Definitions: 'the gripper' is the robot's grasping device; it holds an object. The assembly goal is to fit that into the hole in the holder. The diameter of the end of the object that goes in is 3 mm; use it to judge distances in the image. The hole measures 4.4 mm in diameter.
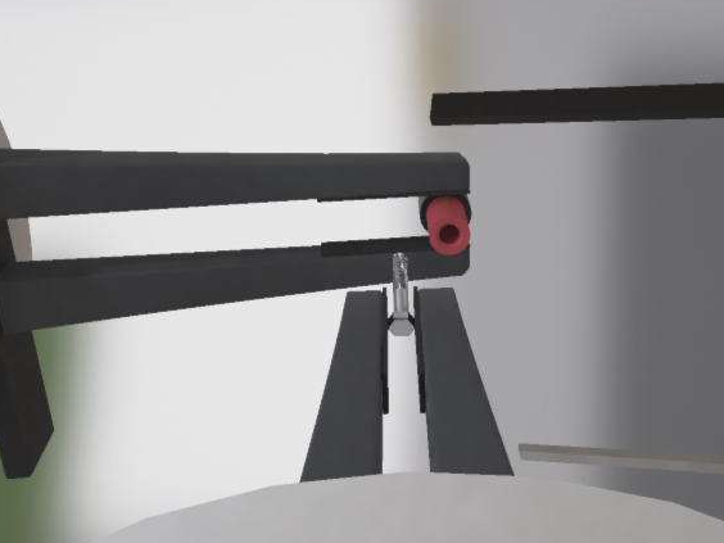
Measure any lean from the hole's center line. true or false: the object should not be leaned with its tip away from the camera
false
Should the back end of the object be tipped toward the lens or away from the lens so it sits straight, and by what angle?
Toward the lens, 17°
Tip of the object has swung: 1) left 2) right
2
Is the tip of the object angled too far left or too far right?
Too far right
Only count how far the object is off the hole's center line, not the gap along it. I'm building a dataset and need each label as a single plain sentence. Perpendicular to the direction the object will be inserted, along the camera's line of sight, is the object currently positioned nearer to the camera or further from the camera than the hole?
It is positioned further from the camera.
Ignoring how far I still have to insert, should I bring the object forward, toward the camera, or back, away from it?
I should bring it forward.
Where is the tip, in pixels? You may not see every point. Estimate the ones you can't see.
(399, 258)
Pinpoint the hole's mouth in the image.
(449, 235)
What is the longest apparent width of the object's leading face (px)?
15
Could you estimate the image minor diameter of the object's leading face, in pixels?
12
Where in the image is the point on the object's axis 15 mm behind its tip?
(400, 308)
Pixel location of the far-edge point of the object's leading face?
(400, 264)
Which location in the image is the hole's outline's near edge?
(448, 225)
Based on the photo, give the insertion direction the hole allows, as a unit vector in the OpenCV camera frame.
[0.00, -0.40, 0.92]
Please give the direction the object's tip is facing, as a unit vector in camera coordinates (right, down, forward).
[0.00, -0.65, 0.76]
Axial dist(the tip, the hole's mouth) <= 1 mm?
No
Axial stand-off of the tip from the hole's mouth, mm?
7.0 mm
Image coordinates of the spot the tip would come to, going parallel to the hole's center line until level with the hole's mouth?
(399, 246)
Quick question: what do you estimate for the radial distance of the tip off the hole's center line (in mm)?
10.6
